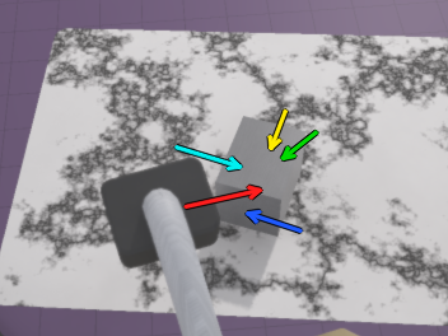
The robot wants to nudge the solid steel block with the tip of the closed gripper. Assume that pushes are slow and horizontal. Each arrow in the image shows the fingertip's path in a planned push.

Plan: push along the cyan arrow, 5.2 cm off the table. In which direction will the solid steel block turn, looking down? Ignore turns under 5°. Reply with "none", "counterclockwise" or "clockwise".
counterclockwise

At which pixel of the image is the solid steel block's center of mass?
(260, 176)

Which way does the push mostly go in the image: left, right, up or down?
right
